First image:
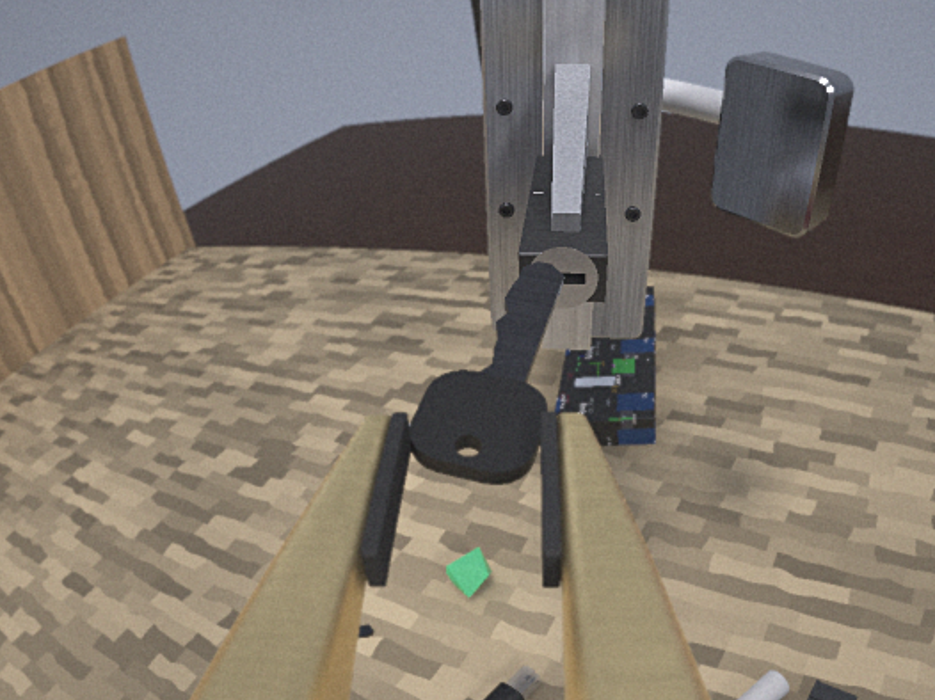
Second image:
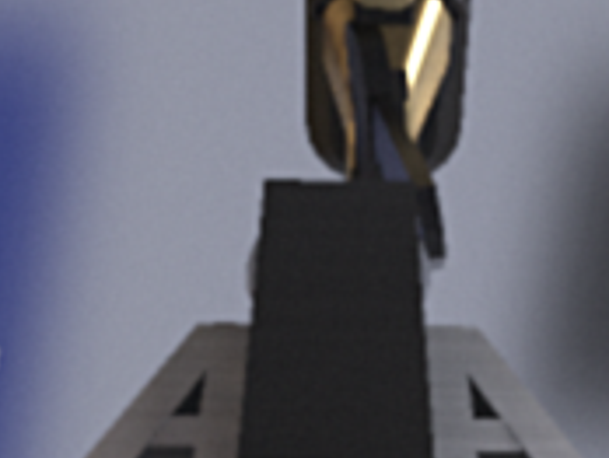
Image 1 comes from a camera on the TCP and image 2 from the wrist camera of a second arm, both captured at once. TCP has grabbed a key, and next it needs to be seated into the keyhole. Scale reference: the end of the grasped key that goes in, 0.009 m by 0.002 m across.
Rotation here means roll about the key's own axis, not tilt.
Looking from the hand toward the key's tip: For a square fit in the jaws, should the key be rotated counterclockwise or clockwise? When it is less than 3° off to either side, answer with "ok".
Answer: counterclockwise

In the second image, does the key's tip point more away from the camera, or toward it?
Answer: toward
